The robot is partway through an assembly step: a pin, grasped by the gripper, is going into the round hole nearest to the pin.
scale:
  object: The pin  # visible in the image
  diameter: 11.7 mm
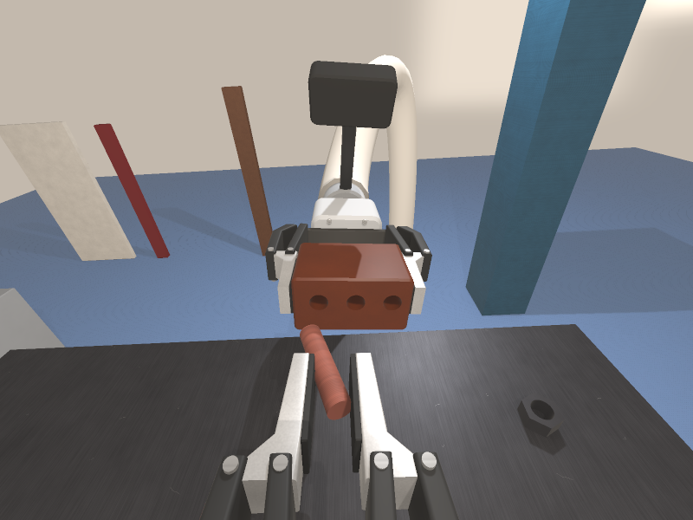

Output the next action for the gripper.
Tilt the pin's back end 19° left, pivoting on its tip. Move the pin 4 mm right and 1 mm toward the camera. Then slide it straight in.

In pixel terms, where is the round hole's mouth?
(318, 302)

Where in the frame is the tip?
(309, 332)

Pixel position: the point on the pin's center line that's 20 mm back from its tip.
(320, 359)

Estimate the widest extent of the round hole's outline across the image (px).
19 px

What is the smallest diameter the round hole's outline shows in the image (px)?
15 px

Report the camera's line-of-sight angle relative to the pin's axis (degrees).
45°

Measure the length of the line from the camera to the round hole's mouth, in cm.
18.8 cm

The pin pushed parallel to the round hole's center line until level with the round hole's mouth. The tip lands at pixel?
(313, 303)
